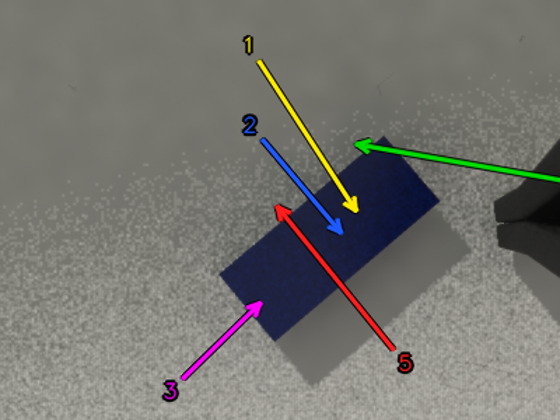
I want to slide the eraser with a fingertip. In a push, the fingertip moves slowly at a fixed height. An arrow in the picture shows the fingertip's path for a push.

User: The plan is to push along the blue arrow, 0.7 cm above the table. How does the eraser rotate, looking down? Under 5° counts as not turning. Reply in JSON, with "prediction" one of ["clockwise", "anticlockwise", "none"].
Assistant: {"prediction": "clockwise"}
